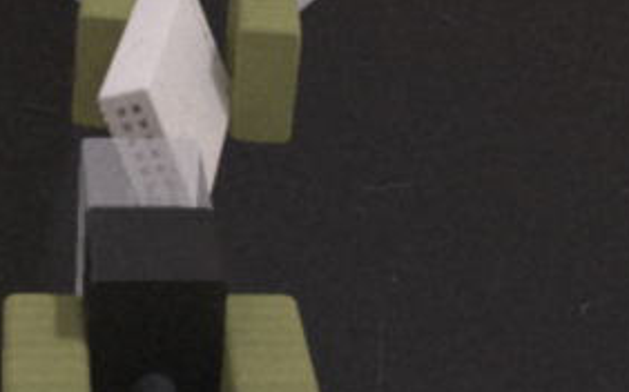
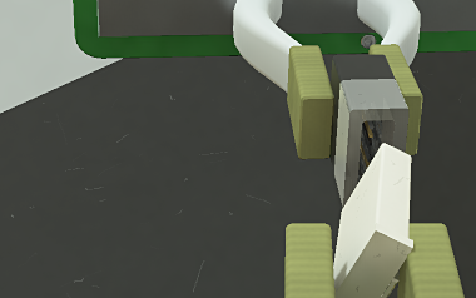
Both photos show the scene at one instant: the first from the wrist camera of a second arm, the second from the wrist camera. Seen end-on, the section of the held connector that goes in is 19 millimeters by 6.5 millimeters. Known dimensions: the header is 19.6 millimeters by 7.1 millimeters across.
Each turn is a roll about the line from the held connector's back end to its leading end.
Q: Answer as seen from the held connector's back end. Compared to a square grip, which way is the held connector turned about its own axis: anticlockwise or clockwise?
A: clockwise
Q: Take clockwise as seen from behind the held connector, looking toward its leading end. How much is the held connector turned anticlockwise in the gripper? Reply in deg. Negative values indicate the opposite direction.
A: -24
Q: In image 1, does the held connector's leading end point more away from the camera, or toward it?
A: toward
